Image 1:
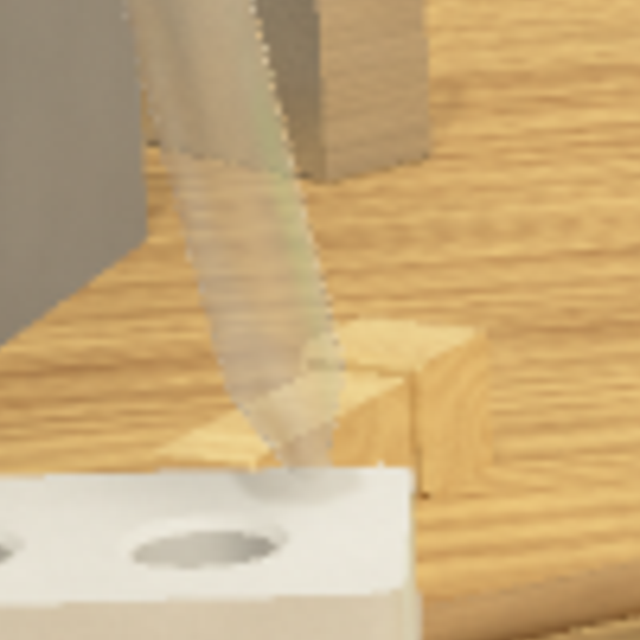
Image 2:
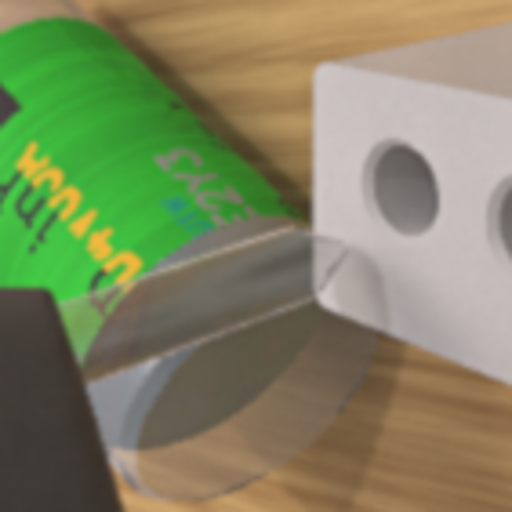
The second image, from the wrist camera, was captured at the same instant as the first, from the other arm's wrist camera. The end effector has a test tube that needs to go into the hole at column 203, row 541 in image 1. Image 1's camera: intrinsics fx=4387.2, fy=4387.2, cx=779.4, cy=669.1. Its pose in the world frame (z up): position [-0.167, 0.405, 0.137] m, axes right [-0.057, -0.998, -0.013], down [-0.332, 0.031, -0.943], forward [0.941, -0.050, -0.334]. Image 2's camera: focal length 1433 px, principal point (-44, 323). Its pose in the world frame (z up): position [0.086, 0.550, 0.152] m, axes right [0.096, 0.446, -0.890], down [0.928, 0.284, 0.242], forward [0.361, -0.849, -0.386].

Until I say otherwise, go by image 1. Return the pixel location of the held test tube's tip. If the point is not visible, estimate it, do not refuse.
(311, 478)
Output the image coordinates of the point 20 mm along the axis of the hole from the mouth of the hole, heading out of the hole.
(187, 271)
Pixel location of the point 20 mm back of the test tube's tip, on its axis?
(245, 222)
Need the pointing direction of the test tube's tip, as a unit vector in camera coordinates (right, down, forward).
[0.20, 0.91, 0.37]
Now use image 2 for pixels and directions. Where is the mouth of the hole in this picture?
(399, 192)
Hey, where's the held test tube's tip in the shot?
(340, 249)
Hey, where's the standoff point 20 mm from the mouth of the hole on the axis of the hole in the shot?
(256, 231)
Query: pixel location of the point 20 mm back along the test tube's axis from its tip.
(225, 290)
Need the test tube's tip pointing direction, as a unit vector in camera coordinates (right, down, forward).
[0.79, -0.26, 0.55]
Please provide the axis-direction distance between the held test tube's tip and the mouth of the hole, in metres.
0.0020
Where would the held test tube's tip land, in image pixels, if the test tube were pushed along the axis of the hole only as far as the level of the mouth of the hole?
(353, 245)
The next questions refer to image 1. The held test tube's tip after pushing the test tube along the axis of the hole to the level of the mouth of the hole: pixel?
(313, 504)
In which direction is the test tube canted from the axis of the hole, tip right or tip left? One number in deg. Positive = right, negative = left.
11
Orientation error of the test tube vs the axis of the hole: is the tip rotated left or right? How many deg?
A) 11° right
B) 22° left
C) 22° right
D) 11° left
A
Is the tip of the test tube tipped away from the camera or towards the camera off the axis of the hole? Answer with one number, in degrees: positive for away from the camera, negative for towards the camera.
1
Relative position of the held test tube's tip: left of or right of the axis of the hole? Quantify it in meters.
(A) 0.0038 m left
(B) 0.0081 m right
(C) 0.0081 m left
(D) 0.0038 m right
B
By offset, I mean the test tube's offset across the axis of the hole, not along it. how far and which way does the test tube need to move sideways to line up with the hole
8.1 mm left
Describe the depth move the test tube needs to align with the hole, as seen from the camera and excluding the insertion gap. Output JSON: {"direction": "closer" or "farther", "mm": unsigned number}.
{"direction": "closer", "mm": 7.7}
